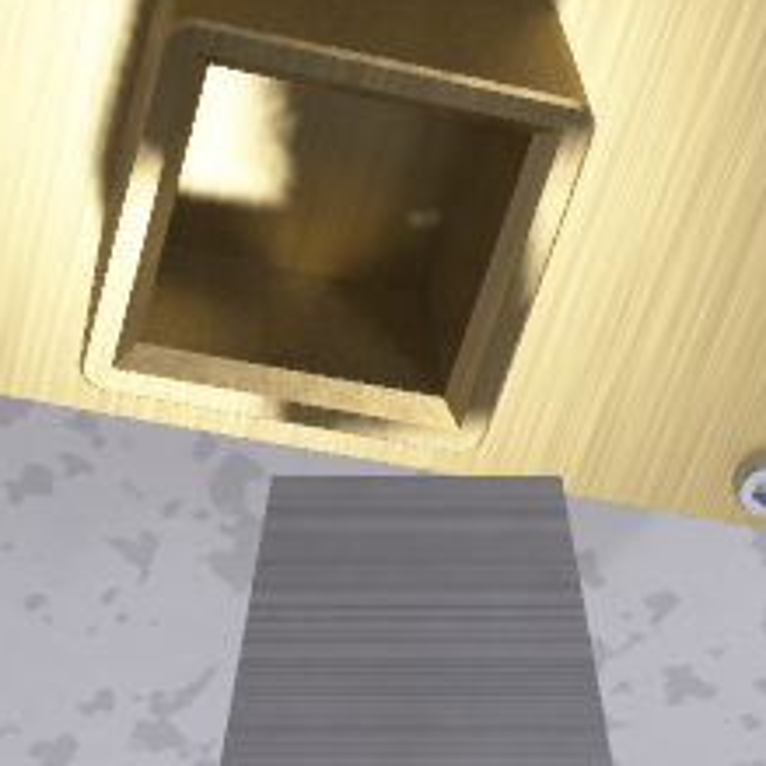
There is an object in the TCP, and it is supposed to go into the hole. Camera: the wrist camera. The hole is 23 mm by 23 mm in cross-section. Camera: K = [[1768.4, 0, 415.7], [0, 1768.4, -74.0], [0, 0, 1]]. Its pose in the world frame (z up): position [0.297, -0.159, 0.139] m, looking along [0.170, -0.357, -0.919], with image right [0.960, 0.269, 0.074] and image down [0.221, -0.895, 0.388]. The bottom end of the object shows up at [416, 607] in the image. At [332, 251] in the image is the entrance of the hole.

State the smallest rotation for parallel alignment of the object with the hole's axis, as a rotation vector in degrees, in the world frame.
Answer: [13, 8, 0]
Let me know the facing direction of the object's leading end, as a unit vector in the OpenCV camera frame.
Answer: [0.00, -0.15, 0.99]
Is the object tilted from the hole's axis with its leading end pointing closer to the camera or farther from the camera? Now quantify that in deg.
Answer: farther, 15°
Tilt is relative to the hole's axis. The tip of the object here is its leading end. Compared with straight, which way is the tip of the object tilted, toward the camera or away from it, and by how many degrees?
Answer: Away from the camera, 15°
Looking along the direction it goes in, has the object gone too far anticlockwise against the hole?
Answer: Yes
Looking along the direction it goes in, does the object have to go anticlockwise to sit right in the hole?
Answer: No
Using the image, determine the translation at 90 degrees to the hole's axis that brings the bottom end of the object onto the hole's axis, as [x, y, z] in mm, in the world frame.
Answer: [-8.7, 14.1, 0.0]
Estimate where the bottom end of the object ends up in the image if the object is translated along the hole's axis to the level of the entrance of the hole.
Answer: [399, 433]
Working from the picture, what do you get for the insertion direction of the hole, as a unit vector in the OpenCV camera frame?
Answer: [-0.07, -0.39, 0.92]
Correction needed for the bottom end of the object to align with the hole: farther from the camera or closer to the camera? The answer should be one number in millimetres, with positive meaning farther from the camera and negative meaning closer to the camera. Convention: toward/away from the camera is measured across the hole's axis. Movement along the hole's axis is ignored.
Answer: -16
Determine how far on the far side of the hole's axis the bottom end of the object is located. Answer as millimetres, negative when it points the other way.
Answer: 16
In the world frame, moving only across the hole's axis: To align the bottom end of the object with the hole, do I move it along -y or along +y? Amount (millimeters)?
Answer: +y, 14 mm
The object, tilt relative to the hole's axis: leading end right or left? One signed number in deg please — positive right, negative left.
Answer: 3
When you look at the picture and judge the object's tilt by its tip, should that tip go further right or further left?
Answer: The tip should go further left.
